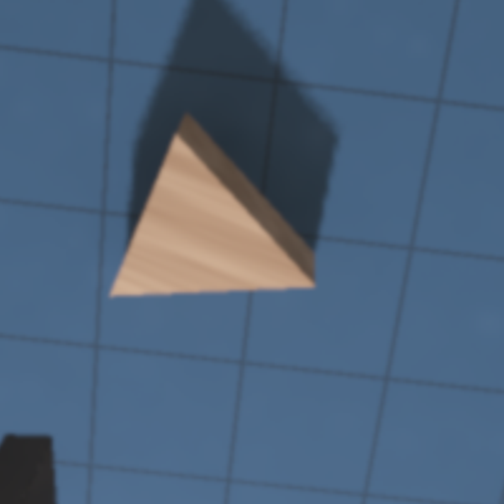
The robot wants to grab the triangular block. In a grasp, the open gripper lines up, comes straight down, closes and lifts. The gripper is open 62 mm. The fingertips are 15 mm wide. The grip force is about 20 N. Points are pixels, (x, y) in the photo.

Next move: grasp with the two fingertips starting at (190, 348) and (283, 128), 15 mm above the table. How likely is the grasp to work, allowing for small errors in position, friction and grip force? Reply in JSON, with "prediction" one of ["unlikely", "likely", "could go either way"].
{"prediction": "could go either way"}
